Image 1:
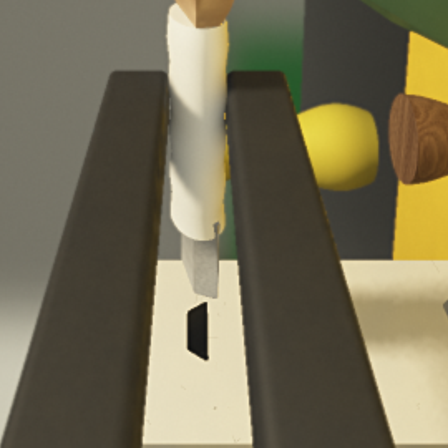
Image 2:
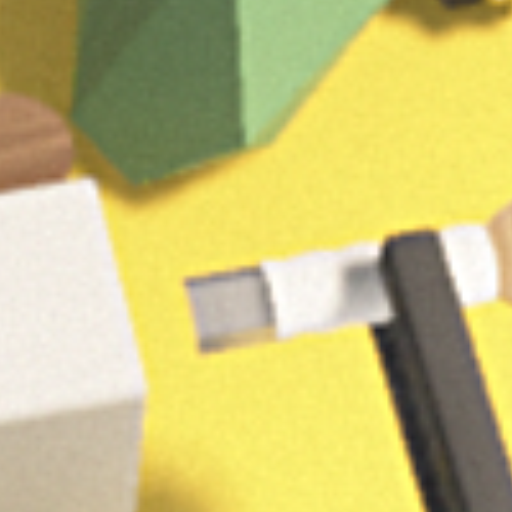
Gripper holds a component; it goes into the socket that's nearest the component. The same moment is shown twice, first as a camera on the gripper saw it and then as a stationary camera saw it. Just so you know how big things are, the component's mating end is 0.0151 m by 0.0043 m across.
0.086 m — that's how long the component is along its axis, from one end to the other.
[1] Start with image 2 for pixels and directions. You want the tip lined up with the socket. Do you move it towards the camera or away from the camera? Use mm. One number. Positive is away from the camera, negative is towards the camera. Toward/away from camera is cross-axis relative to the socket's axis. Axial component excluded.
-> 0.0
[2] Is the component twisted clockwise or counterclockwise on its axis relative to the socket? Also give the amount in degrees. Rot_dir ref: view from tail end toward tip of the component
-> counterclockwise, 16.1 degrees
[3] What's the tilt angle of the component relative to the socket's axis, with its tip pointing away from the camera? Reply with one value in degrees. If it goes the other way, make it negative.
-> 0.0
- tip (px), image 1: (197, 274)
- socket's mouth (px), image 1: (197, 329)
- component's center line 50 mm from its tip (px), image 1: (197, 49)
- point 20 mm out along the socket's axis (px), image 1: (197, 254)
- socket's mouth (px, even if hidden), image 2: (111, 329)
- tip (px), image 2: (190, 315)
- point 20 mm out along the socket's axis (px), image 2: (217, 310)
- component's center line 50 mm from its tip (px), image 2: (453, 267)
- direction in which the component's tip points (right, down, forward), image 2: [-0.98, 0.17, -0.09]
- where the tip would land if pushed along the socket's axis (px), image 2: (111, 329)
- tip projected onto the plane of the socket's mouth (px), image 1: (197, 329)
